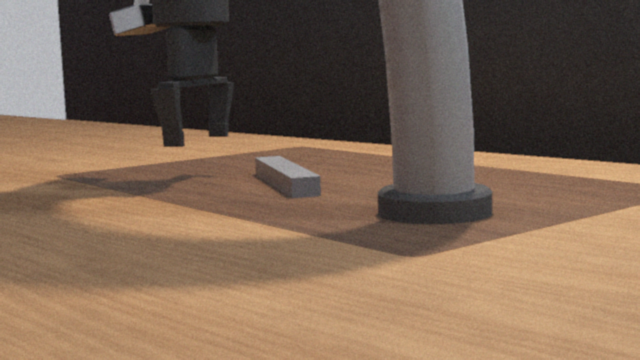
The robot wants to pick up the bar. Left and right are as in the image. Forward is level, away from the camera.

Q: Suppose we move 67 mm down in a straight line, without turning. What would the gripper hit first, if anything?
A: The table
